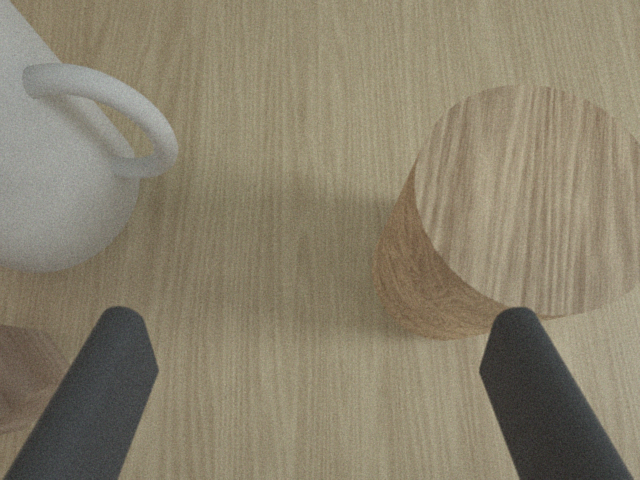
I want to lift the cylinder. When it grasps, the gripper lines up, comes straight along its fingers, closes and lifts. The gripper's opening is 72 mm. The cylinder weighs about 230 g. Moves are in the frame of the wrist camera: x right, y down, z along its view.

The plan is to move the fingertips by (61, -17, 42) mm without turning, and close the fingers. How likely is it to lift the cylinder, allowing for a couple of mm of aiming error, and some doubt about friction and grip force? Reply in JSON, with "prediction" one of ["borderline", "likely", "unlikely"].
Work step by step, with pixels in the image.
Open fingertips: (398, 258) and (628, 258)
Their height above the table: 84 mm
Way in: clear.
The fingers overlap it by 28 mm from their tips.
Width at the pads: 65 mm
Once gripped, the pads press on it about 15° from head-on.
Weight: about 230 g
Center of mass: (475, 242)
The pads can hold that.
Answer: {"prediction": "likely"}
